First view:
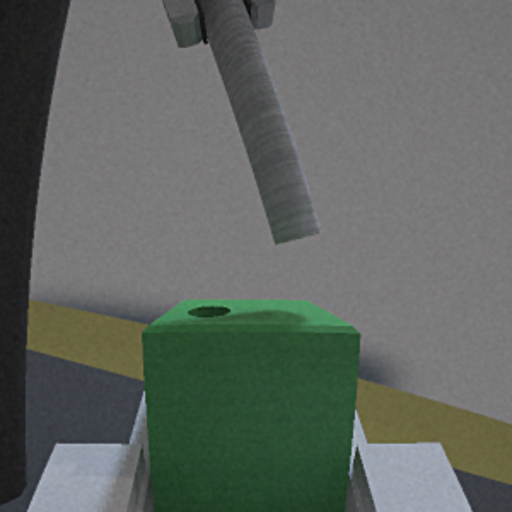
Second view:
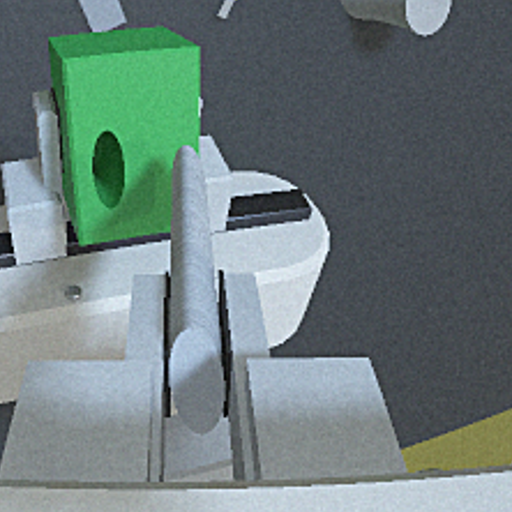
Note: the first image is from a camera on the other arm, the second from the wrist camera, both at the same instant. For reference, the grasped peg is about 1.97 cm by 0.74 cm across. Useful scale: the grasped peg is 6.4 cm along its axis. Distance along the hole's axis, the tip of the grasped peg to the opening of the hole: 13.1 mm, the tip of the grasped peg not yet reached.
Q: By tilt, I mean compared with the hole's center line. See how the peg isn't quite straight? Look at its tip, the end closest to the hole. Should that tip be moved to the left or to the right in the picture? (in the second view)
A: Left

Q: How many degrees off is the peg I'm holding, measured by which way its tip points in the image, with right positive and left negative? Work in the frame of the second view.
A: 17°

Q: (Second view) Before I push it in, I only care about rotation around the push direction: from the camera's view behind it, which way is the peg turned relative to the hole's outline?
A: Counterclockwise

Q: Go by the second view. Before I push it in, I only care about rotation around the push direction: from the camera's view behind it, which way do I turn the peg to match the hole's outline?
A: Clockwise

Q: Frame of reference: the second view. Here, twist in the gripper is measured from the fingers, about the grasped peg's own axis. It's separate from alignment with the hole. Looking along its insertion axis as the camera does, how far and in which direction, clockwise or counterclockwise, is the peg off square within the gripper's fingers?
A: It's 5° counterclockwise off square in the fingers.
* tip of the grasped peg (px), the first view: (297, 238)
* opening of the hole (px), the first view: (209, 310)
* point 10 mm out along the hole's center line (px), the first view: (209, 255)
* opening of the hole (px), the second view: (108, 170)
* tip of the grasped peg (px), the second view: (189, 186)
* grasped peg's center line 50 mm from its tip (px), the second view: (195, 323)
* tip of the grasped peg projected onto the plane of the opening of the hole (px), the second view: (172, 165)
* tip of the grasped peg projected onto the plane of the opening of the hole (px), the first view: (295, 311)

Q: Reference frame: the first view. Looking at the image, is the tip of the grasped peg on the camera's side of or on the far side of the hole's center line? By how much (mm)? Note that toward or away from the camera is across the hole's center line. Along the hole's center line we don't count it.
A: camera's side, 0.3 mm
